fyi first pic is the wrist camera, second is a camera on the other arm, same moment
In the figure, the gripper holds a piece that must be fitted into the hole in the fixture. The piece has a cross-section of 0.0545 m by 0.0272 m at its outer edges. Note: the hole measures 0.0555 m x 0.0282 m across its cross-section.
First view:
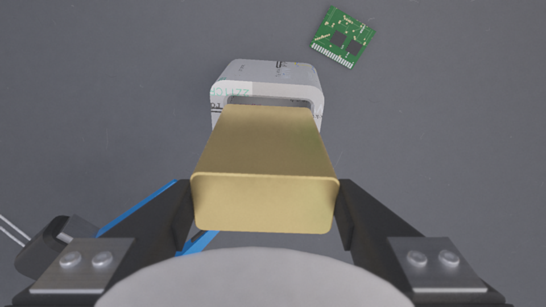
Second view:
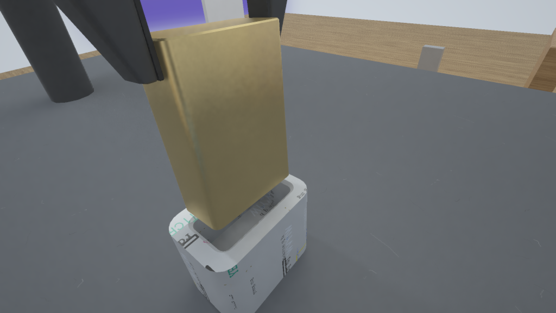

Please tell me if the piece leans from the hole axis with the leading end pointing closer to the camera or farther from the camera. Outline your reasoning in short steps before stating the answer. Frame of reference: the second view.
If it were straight, the piece would be seen about 46° from end-on
It's seen about 52° from end-on
Its rear end leans 52 - 46 = 6° farther from the camera, so its leading end points closer to the camera
Final answer: closer
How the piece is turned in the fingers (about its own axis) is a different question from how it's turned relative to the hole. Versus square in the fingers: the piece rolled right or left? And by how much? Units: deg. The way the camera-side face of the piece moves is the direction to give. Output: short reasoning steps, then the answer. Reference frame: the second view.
Across its leading end, its midline runs from (200, 219) to (273, 167)
Square in the fingers, that would run from (202, 220) to (271, 166)
So it's rolled about 3° left
Final answer: left, 3 deg
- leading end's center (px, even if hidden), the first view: (266, 126)
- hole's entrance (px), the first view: (268, 118)
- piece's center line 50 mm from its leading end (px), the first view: (265, 165)
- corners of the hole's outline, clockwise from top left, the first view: (226, 96), (312, 101), (307, 140), (227, 134)
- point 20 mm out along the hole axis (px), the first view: (265, 132)
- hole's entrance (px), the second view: (244, 203)
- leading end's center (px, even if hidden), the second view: (241, 190)
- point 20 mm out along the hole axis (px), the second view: (238, 177)
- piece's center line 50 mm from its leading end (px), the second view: (224, 102)
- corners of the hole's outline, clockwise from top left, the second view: (188, 223), (259, 168), (293, 186), (223, 252)
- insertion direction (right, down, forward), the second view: [0.06, 0.79, 0.61]
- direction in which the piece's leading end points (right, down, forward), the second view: [0.07, 0.84, 0.53]
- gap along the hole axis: 10.9 mm
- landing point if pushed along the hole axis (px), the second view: (244, 204)
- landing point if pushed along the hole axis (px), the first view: (267, 119)
